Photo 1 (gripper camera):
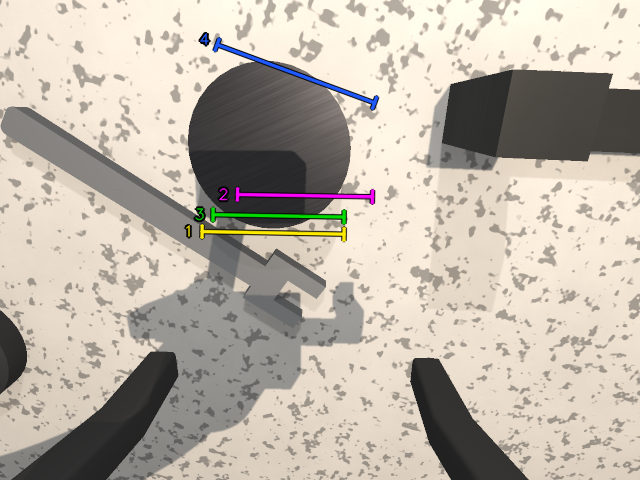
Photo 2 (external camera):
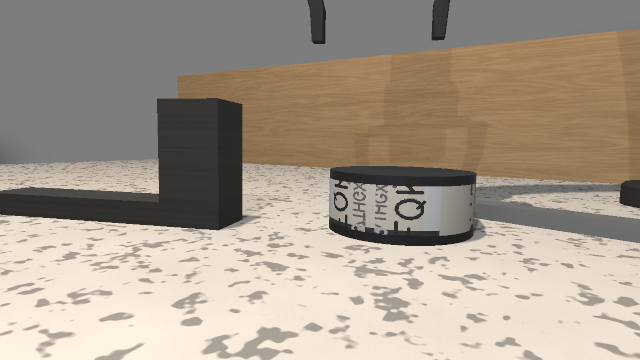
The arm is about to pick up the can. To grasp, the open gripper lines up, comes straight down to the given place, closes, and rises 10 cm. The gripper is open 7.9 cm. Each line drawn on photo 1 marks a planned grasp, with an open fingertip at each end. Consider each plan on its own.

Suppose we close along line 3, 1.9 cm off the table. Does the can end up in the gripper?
No.

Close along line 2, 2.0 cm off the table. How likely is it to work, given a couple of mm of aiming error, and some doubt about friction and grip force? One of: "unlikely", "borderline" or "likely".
unlikely
